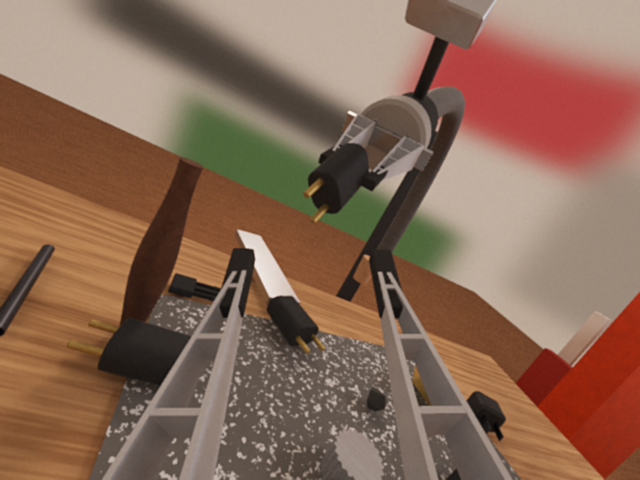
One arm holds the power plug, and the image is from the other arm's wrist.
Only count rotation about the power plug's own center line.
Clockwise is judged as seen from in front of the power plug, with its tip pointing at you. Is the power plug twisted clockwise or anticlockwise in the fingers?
Anticlockwise
